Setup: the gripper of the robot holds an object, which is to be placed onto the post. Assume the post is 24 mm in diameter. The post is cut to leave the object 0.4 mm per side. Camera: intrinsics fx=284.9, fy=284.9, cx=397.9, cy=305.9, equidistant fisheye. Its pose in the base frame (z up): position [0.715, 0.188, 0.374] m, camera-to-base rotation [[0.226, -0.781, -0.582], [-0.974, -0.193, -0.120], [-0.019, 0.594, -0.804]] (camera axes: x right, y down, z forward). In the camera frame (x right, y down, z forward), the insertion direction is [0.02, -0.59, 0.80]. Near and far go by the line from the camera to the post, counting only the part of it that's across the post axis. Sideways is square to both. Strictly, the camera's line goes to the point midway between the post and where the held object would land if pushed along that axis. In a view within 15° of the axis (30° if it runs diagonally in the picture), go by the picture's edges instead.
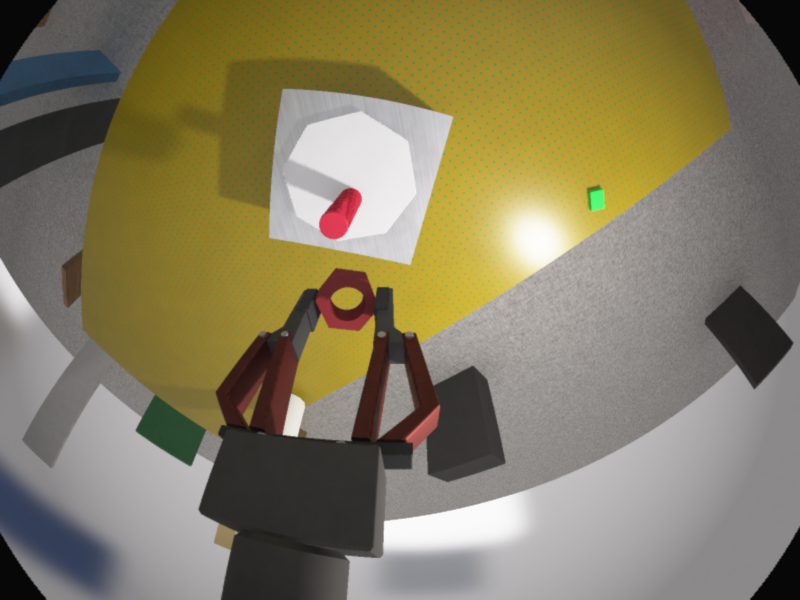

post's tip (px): (333, 226)
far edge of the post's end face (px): (328, 237)
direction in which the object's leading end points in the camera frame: [-0.19, -0.38, 0.90]
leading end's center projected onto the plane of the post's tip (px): (352, 275)
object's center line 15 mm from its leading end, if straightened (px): (343, 306)
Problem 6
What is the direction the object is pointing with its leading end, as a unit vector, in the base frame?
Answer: [-0.27, 0.15, -0.95]
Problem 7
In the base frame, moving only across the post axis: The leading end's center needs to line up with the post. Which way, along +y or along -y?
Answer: +y
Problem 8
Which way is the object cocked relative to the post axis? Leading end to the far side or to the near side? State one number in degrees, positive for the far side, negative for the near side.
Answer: 17.4
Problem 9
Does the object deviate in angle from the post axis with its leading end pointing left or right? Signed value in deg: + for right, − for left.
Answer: -5.0
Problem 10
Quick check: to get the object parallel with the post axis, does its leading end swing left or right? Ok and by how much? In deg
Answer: right, 5.0 degrees
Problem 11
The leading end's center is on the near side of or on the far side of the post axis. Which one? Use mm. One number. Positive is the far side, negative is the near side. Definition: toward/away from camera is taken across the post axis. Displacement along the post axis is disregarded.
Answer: 34.3
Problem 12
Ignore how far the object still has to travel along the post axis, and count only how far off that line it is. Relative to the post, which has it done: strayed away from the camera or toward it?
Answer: away
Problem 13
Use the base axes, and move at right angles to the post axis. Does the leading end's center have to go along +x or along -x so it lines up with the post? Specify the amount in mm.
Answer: +x, 40.3 mm
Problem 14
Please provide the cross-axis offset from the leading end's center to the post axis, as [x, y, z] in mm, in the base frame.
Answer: [40.3, 21.4, 0.0]
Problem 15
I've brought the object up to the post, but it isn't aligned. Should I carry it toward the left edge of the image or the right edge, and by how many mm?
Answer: The left edge, 30.1 mm
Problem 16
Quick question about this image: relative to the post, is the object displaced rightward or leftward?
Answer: It's displaced rightward.
